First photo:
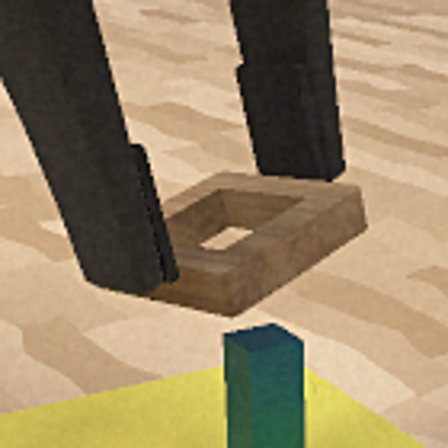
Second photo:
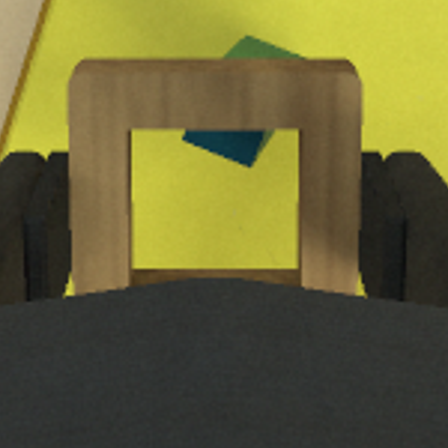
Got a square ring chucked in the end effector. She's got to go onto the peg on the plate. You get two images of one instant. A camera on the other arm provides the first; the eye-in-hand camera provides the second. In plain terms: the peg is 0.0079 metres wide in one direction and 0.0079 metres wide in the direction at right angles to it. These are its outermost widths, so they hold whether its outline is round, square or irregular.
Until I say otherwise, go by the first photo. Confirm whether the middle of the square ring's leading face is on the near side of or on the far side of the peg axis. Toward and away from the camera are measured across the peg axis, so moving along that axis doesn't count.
Far side
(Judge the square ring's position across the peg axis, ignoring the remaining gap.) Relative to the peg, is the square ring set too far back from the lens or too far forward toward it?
Too far back from the lens, 3 mm.
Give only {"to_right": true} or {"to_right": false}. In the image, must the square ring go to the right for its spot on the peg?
{"to_right": true}
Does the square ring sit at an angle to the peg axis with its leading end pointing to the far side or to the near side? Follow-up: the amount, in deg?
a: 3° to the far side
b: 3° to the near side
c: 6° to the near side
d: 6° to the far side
d
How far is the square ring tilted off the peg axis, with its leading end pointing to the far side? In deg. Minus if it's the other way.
6
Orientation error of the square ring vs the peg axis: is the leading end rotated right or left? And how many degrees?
10° right
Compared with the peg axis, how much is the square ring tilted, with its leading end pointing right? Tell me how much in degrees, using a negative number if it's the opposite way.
10
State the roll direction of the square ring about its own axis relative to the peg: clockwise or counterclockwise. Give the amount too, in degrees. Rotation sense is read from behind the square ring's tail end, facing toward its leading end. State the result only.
19° counterclockwise
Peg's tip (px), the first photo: (262, 336)
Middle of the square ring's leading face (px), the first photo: (231, 258)
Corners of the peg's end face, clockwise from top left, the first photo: (222, 333), (274, 322), (303, 340), (249, 352)
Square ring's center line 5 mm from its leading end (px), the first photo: (222, 223)
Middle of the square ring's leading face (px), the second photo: (215, 190)
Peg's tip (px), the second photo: (228, 120)
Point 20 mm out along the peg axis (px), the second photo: (186, 172)
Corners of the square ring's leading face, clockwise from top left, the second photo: (74, 57), (356, 57), (349, 317), (81, 317)
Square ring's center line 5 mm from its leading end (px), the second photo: (215, 209)
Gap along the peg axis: 10 mm
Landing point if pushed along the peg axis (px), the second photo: (234, 163)
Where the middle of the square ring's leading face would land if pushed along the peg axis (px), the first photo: (234, 330)
